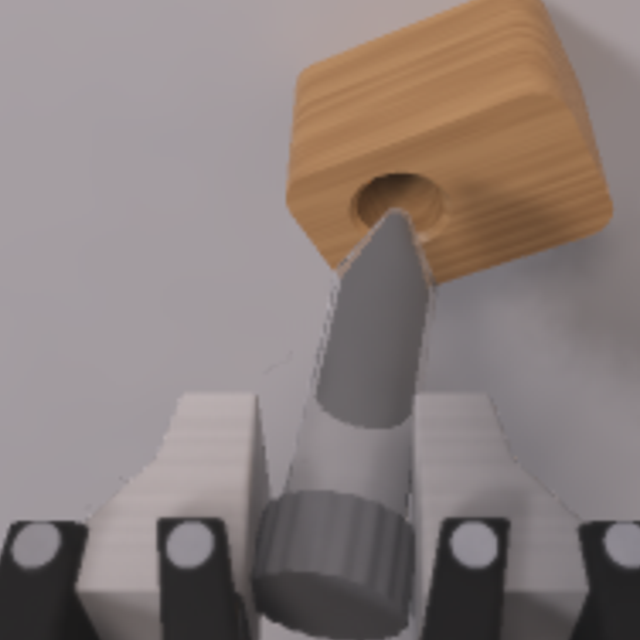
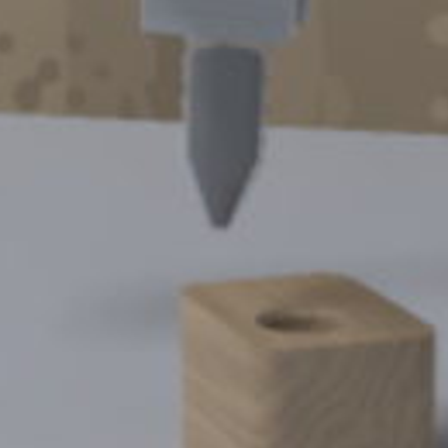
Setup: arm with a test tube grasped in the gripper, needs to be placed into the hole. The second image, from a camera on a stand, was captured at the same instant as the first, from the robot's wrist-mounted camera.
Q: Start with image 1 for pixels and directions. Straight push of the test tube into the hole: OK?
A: Not yet. Tilt the test tube's tail end 9.3° to the right and 3.9° nearer to the camera, pivoting on its leading end. Shift the test tube 14.7 mm further from the camera. Then guide it straight in.
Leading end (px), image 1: [398, 215]
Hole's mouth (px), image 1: [400, 210]
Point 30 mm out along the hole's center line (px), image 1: [405, 353]
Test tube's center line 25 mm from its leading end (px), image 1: [371, 358]
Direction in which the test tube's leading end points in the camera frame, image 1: [0.16, -0.68, 0.71]
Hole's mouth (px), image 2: [303, 320]
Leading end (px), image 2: [219, 229]
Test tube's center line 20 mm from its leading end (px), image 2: [224, 121]
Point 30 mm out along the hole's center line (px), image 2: [304, 152]
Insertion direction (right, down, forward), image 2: [0.03, 0.98, 0.22]
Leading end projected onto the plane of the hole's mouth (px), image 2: [219, 319]
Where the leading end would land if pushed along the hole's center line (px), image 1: [395, 144]
